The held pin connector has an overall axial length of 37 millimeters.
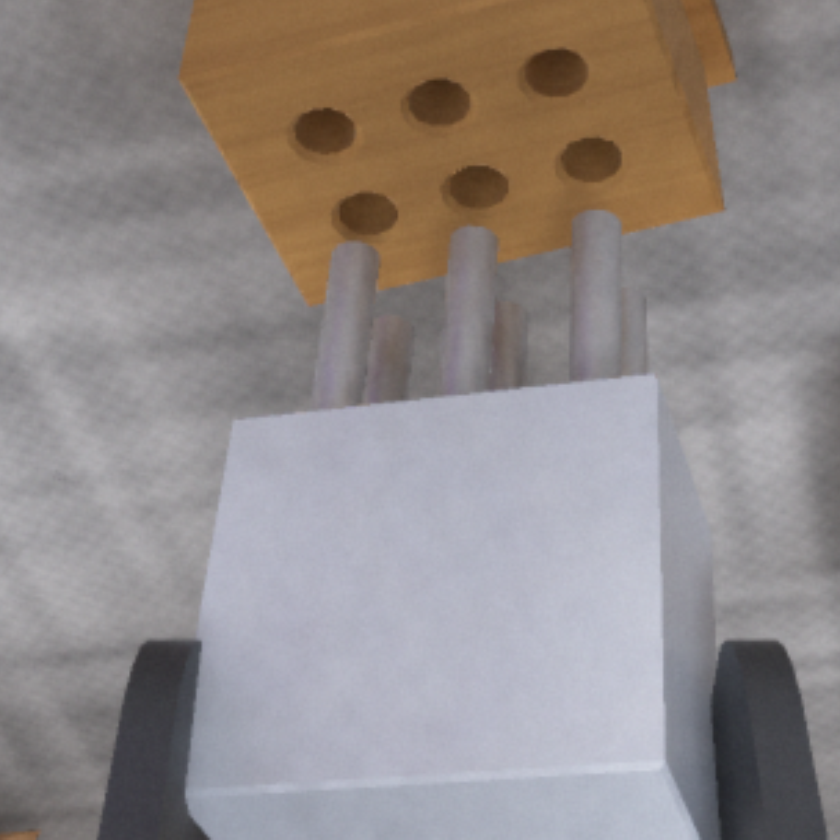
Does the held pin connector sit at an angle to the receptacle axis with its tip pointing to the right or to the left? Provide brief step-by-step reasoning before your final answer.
Tip at [490, 279]
30 mm back along its center line: [463, 723]
If it were straight, that would be at [491, 697]
The difference has a component of 27.1 px to the left
At about 18.77 px/mm, that's 27.1 / 18.77 = 1.4 mm
Its rear end leans asin(1.4 / 30) = 3° that way, so its tip points to the right
So: Right
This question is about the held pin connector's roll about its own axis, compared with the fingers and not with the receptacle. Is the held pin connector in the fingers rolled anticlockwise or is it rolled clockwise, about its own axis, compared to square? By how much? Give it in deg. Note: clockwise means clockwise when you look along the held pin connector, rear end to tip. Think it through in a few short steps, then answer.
Across its tip, its midline runs from [358, 295] to [626, 262]
Square in the fingers, that would run from [352, 272] to [629, 285]
So it's rolled about 15° anticlockwise
So: 15 degrees anticlockwise
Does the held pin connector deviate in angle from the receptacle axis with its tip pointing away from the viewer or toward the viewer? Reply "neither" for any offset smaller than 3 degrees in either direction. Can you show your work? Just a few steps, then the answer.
If it were straight, the held pin connector would be seen about 47° from end-on
It's seen about 52° from end-on
Its rear end leans 52 - 47 = 5° away from the viewer, so its tip points toward the viewer
So: Toward
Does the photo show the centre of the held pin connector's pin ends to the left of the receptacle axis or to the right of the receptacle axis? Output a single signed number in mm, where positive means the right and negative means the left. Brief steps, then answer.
Tip at [490, 279], receptacle at [459, 150]
Gap along the axis ≈ 6.2 mm
Pushed straight in, it lands at [490, 212]
Its miss has a component of 31.4 px to the right
Scale that way ≈ 14.86 px/mm
Offset = 31.4 / 14.86 = 2.1 mm
So: 2.1
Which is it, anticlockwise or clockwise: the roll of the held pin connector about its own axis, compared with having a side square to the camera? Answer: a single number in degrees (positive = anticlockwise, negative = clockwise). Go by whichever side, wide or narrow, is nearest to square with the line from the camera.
17
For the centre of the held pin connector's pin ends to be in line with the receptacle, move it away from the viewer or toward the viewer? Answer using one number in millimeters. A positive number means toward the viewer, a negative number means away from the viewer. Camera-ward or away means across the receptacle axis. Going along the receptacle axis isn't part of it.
5.7
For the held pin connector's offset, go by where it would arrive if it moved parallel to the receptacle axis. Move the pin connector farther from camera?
No
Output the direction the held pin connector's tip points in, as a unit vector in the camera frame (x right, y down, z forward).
[0.06, -0.69, 0.72]
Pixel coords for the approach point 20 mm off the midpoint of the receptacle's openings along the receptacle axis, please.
[455, 385]
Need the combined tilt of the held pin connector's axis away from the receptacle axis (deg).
6
